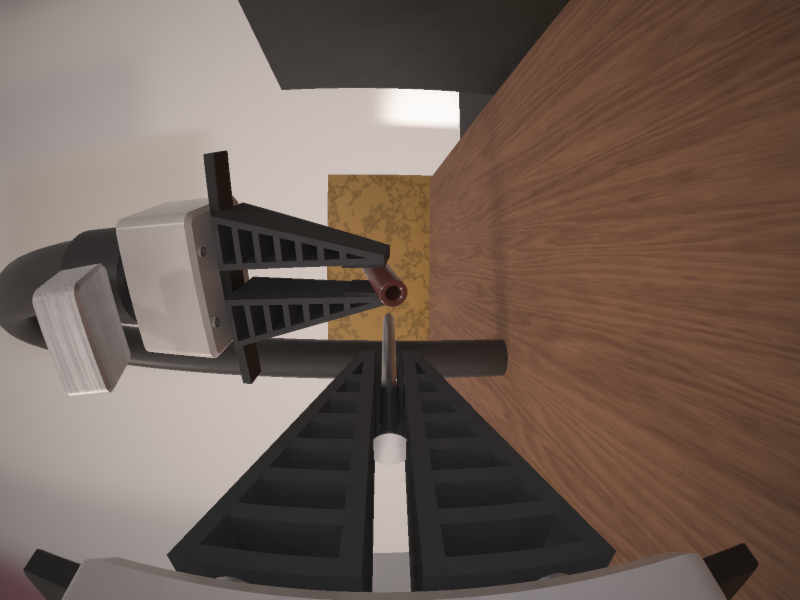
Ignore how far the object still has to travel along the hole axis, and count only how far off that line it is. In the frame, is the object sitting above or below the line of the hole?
Below
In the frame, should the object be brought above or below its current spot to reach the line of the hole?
Above
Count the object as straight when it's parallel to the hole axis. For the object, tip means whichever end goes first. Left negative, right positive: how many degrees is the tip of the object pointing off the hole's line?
14°
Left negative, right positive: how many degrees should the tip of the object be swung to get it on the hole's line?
-14°
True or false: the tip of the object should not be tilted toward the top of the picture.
False
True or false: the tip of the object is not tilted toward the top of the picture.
True
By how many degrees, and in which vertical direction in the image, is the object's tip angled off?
2° down
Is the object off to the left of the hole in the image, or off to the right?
It's off to the left.
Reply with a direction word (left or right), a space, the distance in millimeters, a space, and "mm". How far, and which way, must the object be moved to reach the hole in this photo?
right 2.2 mm
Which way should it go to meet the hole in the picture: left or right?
Right
